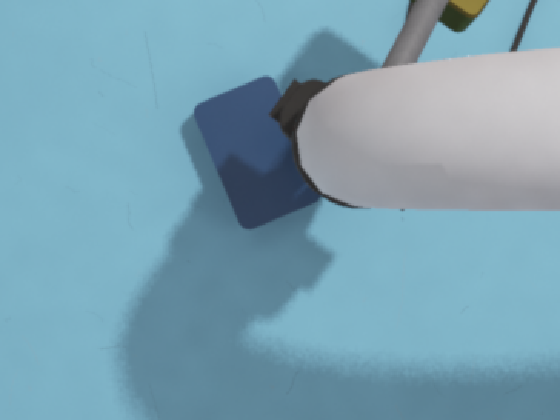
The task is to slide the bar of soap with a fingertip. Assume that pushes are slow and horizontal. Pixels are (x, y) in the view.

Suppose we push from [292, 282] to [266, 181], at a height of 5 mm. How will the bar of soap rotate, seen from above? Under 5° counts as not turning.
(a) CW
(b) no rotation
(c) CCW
b
